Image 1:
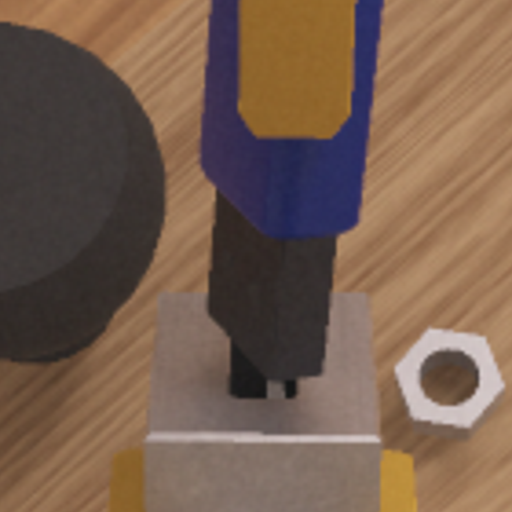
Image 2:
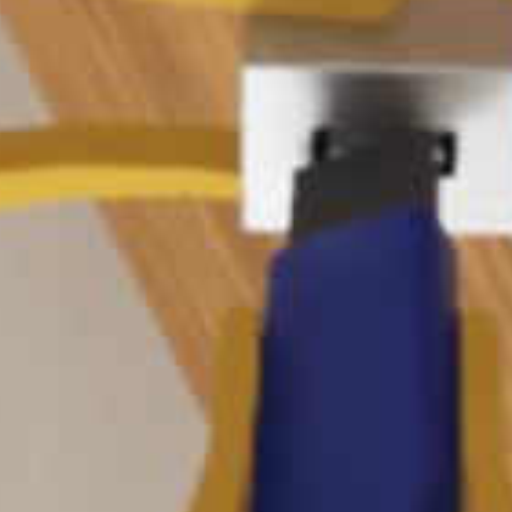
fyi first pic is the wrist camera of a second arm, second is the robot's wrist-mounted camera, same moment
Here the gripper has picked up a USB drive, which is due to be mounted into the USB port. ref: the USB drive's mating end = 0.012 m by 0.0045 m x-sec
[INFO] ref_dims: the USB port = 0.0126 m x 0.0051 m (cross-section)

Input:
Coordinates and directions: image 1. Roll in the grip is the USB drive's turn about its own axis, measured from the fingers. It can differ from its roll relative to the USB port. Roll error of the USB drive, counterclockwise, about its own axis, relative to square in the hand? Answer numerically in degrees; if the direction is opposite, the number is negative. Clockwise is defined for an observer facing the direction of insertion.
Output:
25
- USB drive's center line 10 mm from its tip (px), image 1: [274, 223]
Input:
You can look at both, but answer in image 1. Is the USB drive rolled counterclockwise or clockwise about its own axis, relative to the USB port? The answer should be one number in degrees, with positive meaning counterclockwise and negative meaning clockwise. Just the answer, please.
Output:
25
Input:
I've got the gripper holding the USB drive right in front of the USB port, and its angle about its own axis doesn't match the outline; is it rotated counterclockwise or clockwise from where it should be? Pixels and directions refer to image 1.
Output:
It's rotated 25° counterclockwise from where it should be.
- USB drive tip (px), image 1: [263, 344]
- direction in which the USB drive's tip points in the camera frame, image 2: [0.05, -0.64, 0.76]
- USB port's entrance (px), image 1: [263, 359]
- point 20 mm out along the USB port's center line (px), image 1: [265, 112]
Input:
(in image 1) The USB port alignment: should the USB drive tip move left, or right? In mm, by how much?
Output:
0.0 mm
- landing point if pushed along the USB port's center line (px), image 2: [366, 152]
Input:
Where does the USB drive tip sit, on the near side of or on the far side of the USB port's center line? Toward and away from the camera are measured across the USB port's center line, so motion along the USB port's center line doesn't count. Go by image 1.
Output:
near side
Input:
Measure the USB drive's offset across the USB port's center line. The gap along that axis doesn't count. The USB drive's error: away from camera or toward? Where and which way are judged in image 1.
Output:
Toward the camera.
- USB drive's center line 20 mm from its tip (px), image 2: [360, 323]
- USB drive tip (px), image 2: [365, 165]
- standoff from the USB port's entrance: 2.0 mm
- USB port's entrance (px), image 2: [384, 153]
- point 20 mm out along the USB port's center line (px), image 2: [383, 294]
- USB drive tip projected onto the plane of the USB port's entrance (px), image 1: [263, 368]
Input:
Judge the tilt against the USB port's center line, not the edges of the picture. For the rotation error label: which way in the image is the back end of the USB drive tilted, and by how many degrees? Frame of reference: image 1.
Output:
Right, 4°
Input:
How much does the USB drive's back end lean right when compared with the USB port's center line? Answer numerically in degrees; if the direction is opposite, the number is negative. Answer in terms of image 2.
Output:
-1
